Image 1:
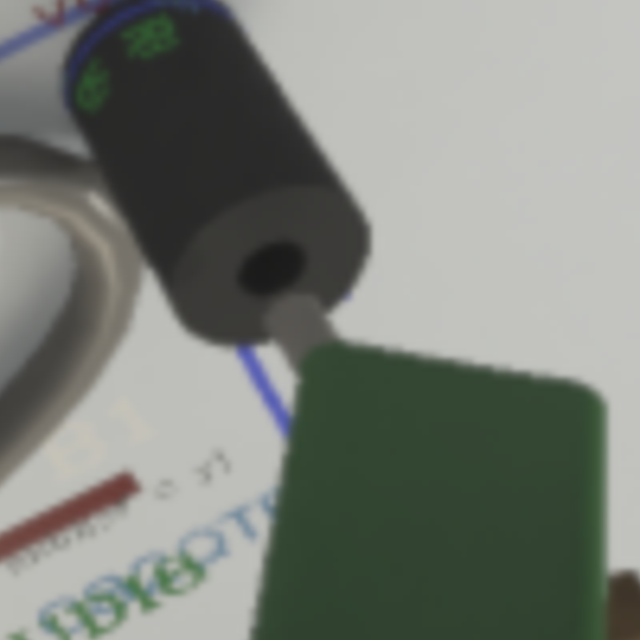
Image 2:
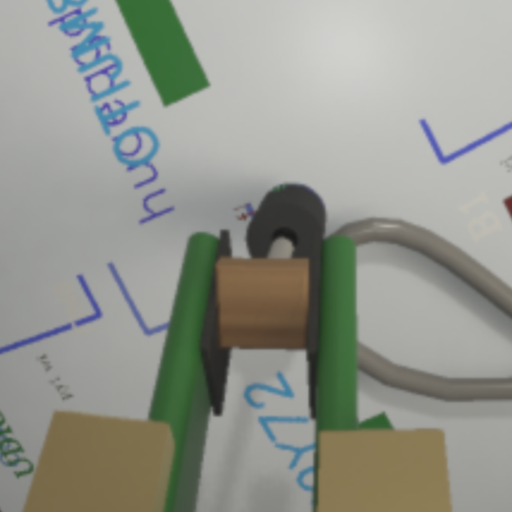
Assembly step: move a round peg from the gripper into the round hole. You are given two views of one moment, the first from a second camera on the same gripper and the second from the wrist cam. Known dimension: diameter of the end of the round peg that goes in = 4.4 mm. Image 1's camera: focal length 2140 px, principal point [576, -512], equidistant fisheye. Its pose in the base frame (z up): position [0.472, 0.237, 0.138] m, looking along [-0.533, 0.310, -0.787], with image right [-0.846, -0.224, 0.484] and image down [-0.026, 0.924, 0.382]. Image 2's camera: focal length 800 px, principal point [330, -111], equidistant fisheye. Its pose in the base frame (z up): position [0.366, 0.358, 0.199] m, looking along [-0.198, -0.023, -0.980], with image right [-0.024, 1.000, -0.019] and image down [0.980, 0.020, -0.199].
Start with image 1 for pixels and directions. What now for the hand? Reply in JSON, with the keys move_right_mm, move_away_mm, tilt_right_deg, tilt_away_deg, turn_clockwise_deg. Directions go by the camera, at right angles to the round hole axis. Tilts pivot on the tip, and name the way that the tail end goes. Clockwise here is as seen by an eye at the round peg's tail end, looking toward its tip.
{"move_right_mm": 0.5, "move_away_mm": 0.4, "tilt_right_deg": 0, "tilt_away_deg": 0, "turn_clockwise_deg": 0}
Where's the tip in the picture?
[292, 314]
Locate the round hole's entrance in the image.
[272, 269]
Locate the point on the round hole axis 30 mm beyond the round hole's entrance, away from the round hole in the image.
[446, 547]
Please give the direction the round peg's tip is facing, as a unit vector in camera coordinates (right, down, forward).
[-0.48, -0.38, 0.79]
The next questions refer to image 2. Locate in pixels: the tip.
[282, 248]
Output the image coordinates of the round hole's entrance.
[284, 239]
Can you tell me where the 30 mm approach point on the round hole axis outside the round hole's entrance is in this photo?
[272, 277]
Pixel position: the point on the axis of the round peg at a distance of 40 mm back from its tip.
[262, 306]
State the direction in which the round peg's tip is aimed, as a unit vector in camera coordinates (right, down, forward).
[0.02, 0.20, 0.98]
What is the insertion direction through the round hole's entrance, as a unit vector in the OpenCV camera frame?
[0.02, 0.20, 0.98]
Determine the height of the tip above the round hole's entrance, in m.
0.005 m
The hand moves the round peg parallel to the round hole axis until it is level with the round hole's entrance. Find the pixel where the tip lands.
[284, 242]
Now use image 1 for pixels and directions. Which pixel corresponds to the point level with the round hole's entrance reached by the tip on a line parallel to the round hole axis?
[265, 269]
